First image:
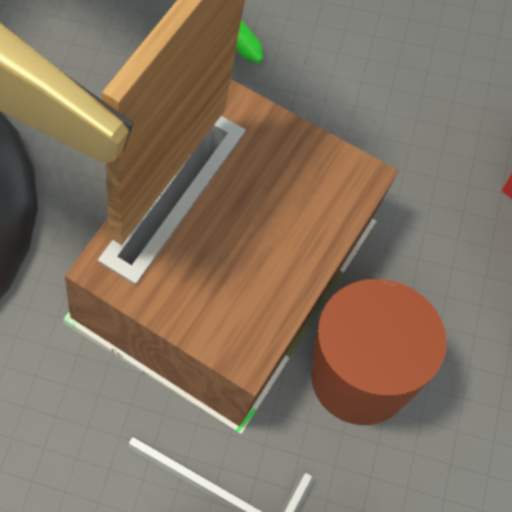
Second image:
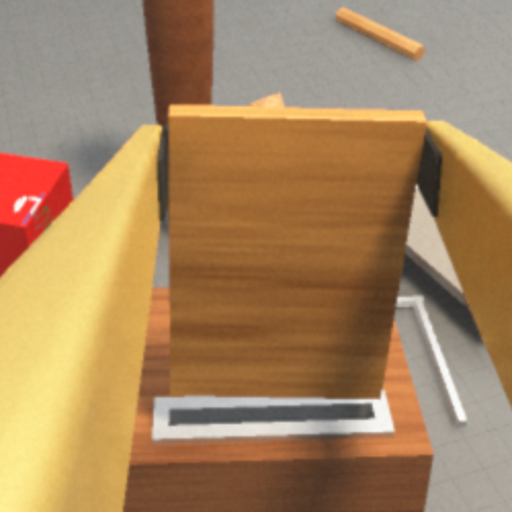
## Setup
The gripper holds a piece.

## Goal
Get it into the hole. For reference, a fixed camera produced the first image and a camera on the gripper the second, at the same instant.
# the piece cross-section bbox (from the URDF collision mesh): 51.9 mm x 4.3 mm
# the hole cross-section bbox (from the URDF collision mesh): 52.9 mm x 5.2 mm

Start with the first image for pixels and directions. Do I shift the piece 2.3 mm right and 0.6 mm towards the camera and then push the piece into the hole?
Not yet. Swing the piece's tail end 2 degrees away from the camera, pivoting on its tip. Then make that move, and push it straight in.

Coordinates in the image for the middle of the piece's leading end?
(168, 173)

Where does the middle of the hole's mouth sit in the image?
(173, 193)

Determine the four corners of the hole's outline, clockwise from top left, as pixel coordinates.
(213, 124), (228, 132), (131, 265), (116, 256)

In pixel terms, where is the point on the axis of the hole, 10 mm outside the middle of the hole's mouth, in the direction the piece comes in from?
(175, 177)

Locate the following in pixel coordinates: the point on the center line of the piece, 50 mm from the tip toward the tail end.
(176, 81)

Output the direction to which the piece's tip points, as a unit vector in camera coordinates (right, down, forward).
[0.04, 0.36, 0.93]

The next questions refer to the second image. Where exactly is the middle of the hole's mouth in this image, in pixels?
(271, 414)

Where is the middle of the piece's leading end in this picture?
(275, 391)

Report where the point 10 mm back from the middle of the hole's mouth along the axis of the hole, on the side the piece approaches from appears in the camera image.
(272, 386)

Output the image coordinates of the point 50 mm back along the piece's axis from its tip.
(287, 229)

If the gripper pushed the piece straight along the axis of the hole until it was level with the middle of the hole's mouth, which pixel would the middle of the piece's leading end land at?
(274, 421)

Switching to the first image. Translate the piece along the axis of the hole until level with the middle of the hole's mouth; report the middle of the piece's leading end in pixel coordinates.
(166, 190)

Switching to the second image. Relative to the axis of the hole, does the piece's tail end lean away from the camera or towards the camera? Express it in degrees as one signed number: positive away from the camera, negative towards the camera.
1
